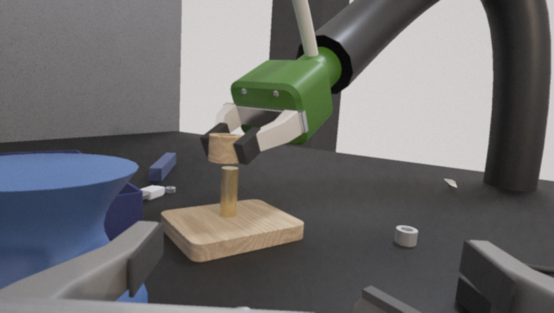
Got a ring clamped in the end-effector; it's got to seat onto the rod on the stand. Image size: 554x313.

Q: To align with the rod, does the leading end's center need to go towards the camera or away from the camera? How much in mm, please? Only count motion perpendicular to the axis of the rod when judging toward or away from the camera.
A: Can't tell exactly from this view: probably between 6.0 mm towards and 11.0 mm away. A closer look or another angle would help.
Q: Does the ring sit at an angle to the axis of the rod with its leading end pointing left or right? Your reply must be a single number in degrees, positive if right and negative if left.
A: 0
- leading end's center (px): (225, 160)
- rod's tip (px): (230, 167)
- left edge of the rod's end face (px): (221, 167)
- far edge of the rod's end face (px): (230, 166)
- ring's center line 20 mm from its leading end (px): (226, 135)
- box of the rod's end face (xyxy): [221, 166, 238, 169]
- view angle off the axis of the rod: 78 degrees
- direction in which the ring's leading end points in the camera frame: [-0.06, 0.99, 0.16]
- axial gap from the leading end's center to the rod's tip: 6.3 mm
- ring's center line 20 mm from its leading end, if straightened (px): (226, 135)
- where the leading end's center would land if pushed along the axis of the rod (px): (224, 168)
